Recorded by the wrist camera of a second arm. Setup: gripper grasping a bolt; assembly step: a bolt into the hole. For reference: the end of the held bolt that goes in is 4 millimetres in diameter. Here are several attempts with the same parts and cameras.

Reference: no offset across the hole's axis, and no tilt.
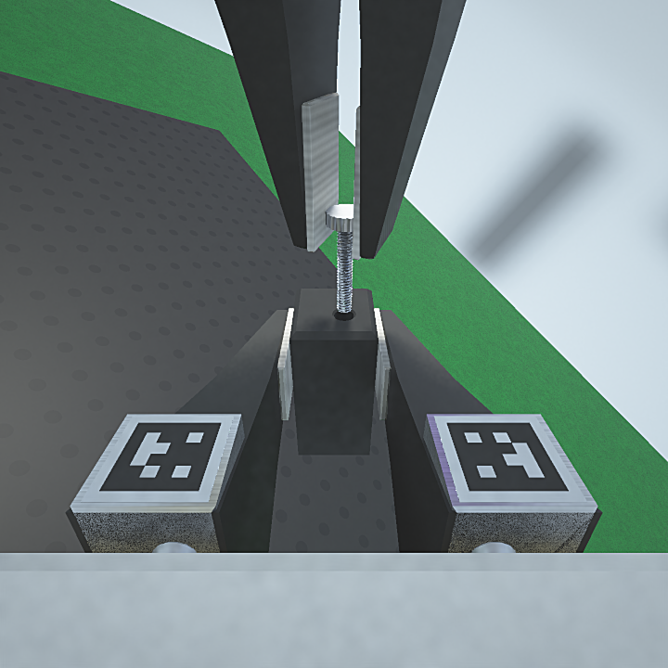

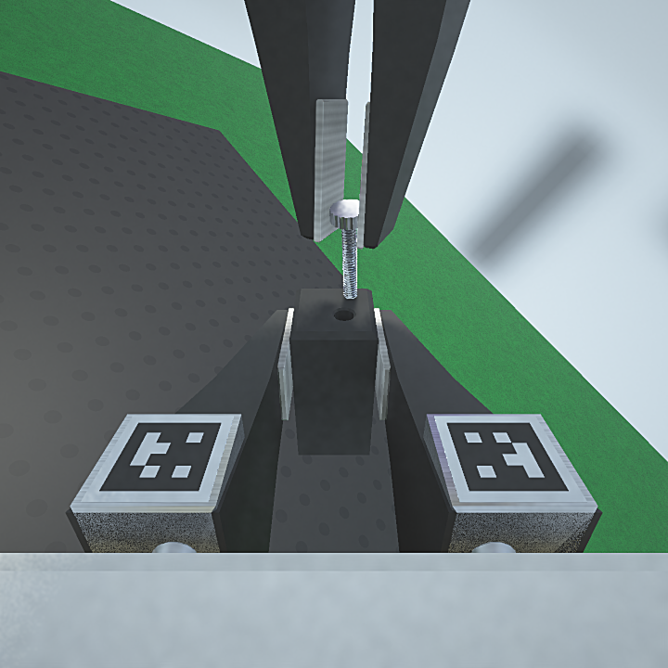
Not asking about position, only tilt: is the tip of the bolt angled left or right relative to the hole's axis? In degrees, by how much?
right, 2 degrees
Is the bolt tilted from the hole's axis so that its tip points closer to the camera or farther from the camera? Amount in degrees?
farther, 8 degrees
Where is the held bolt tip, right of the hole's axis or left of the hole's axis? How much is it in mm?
right, 2 mm
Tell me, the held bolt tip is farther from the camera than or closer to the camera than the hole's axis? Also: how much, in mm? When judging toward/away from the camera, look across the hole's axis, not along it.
farther, 9 mm
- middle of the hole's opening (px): [344, 314]
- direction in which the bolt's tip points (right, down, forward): [0.05, 0.72, 0.69]

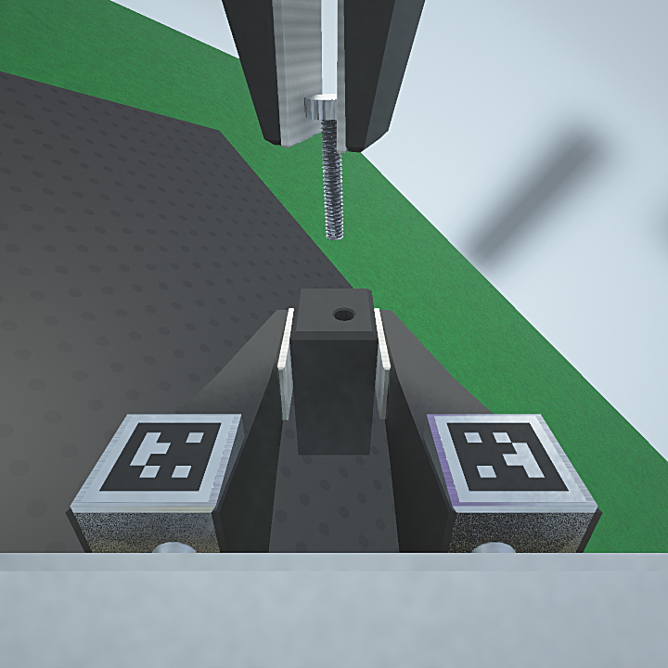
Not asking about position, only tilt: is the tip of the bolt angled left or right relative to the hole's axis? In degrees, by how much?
right, 2 degrees
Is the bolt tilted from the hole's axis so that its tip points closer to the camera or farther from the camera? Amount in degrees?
closer, 1 degree
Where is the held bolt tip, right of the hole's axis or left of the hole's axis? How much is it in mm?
left, 2 mm
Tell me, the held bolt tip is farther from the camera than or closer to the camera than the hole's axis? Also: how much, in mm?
closer, 8 mm
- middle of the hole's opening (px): [344, 314]
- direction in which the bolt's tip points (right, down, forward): [0.03, 0.82, 0.57]

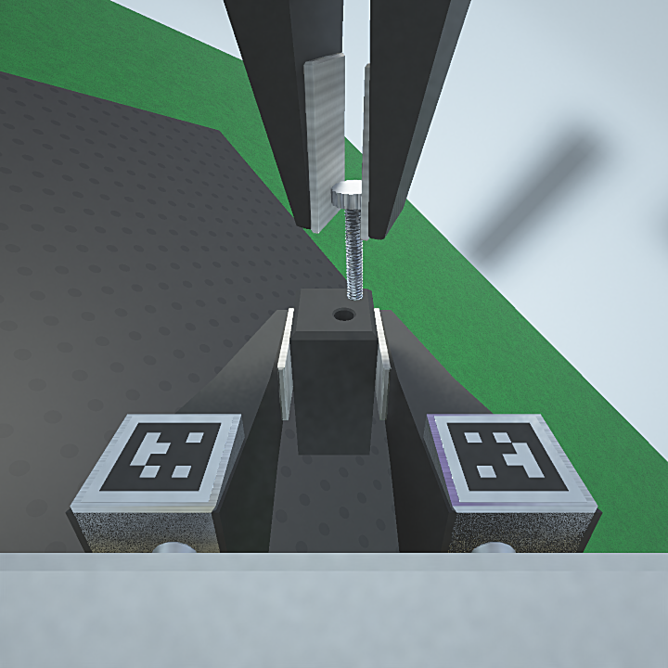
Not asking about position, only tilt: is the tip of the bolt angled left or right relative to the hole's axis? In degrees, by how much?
right, 3 degrees
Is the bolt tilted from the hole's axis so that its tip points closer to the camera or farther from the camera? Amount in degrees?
0 degrees
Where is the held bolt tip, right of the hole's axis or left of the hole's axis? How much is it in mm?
right, 3 mm
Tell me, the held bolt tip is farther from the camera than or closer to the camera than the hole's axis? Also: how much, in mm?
closer, 5 mm
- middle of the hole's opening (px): [344, 314]
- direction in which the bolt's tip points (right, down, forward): [0.04, 0.80, 0.59]

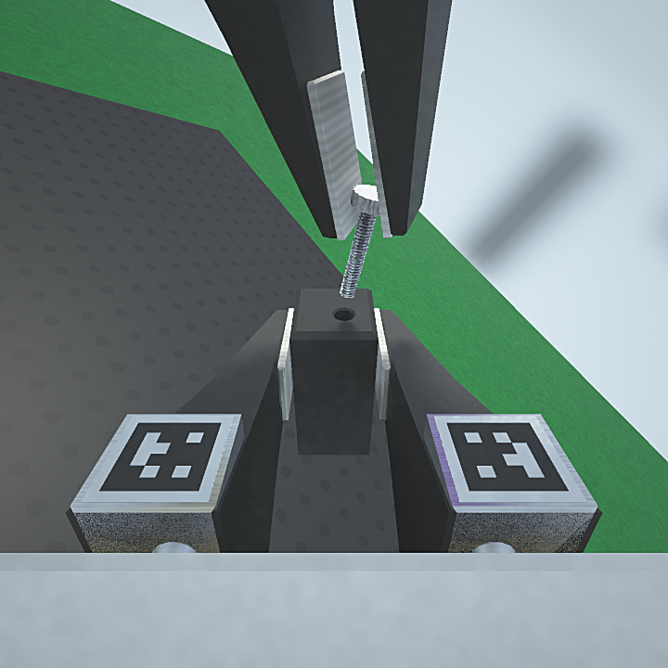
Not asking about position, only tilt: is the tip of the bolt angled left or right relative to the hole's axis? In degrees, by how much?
left, 12 degrees
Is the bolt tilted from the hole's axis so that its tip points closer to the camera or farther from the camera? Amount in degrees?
farther, 2 degrees
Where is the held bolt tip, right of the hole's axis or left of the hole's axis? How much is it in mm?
right, 1 mm
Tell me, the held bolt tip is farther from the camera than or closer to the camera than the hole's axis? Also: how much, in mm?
closer, 1 mm
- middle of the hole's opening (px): [344, 314]
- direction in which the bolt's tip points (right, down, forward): [-0.20, 0.77, 0.61]

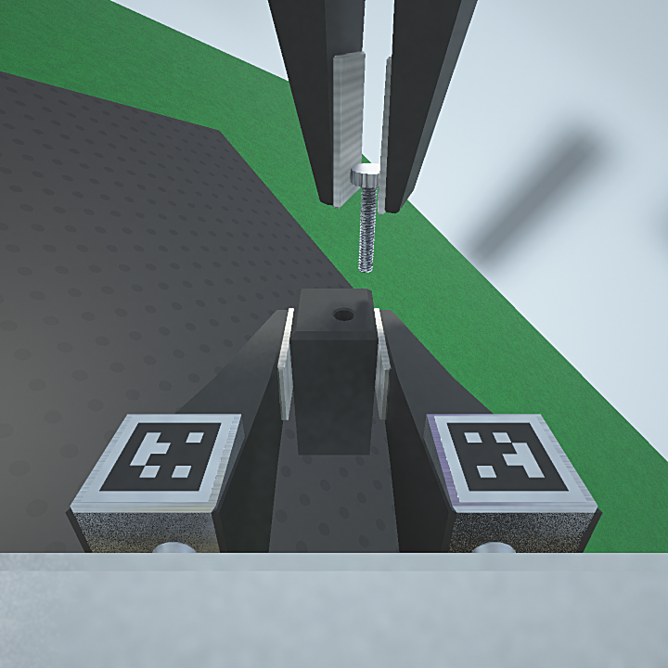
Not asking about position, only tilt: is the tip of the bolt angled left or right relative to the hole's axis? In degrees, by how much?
0 degrees
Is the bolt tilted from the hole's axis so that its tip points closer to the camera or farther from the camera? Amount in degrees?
0 degrees
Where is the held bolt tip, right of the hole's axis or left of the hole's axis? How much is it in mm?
right, 5 mm
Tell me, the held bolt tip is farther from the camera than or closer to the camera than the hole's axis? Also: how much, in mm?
farther, 10 mm
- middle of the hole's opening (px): [344, 314]
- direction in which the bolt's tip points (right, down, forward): [0.00, 0.81, 0.59]

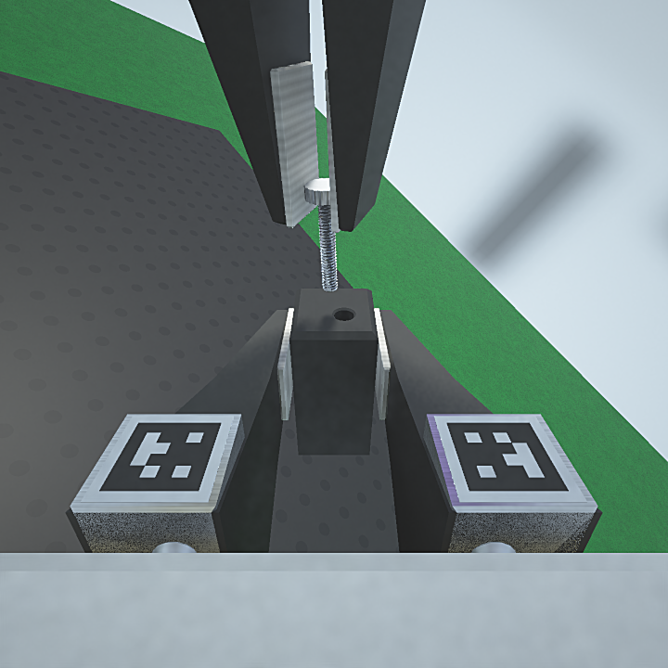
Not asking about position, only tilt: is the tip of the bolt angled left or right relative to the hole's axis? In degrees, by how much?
right, 2 degrees
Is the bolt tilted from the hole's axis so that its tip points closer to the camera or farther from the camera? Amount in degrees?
0 degrees
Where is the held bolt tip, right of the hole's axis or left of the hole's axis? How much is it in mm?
left, 4 mm
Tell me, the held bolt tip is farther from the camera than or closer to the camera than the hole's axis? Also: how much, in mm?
farther, 1 mm
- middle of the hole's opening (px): [344, 314]
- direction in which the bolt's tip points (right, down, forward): [0.04, 0.81, 0.59]
